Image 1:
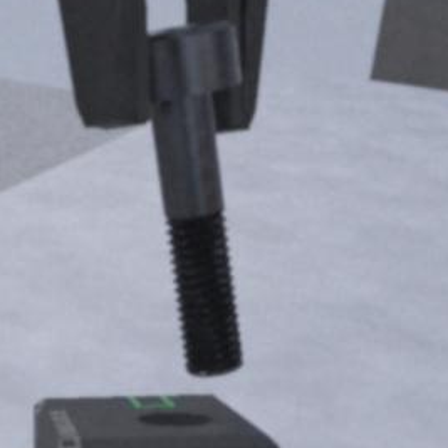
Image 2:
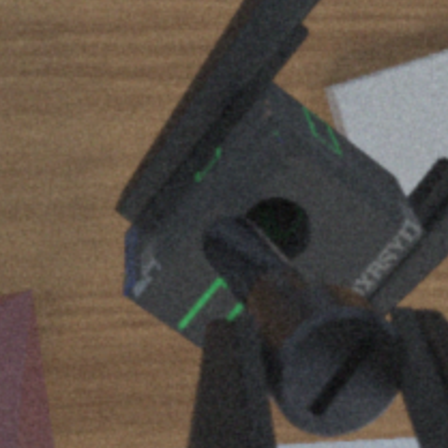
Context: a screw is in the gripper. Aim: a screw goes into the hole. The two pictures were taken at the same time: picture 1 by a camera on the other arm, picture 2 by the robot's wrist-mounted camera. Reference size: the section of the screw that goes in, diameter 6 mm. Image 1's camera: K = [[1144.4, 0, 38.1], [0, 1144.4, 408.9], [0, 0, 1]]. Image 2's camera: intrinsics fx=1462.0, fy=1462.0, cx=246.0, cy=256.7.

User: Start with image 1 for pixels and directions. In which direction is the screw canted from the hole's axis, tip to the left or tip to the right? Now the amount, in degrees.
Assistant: 8° right
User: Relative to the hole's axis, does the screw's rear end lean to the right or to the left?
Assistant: left
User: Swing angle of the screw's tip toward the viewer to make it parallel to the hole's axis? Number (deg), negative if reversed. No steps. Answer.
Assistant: 10
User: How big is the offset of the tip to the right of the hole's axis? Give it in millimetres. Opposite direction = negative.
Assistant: 3.8
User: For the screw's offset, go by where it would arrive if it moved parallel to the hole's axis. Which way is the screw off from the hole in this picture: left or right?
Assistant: right
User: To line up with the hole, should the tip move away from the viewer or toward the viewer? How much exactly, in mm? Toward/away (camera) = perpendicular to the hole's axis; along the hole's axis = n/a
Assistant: 3.3 mm toward
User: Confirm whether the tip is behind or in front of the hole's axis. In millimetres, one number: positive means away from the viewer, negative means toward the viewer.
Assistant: 3.3
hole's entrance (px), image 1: (174, 419)
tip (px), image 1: (214, 367)
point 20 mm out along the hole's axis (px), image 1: (176, 211)
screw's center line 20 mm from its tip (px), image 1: (188, 166)
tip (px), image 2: (229, 240)
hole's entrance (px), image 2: (275, 231)
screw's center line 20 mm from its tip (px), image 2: (293, 317)
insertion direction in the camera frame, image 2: [-0.07, -0.36, 0.93]
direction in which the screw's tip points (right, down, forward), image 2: [-0.29, -0.34, 0.89]
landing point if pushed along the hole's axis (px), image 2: (226, 225)
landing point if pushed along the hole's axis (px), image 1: (214, 413)
